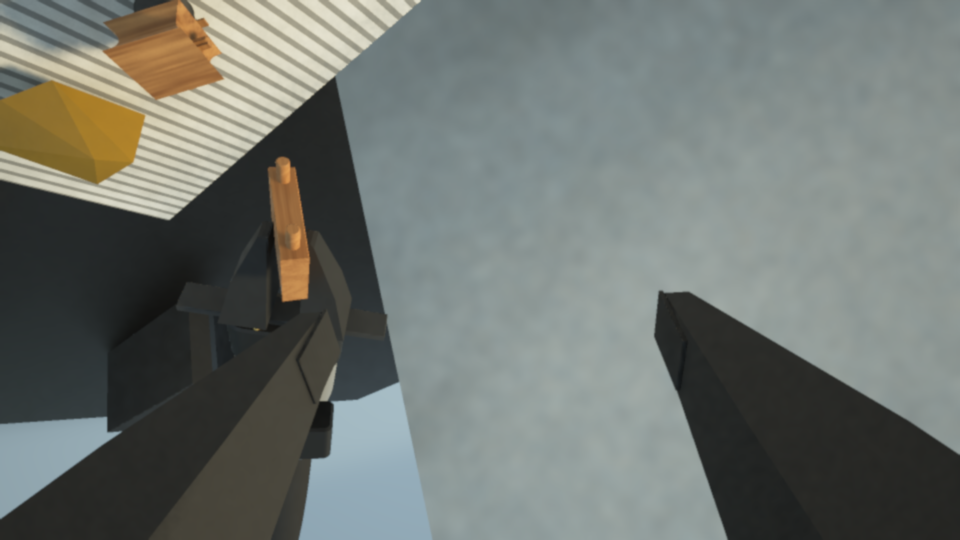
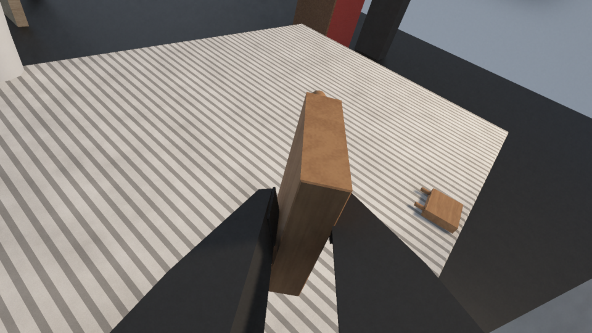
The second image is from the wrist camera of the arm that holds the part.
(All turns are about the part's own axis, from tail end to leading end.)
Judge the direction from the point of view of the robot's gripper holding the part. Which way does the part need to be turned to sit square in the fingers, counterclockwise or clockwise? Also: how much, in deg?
Counterclockwise, 20°
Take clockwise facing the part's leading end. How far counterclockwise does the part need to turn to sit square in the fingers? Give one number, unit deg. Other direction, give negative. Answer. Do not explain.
-20
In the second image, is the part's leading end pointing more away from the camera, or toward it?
Away
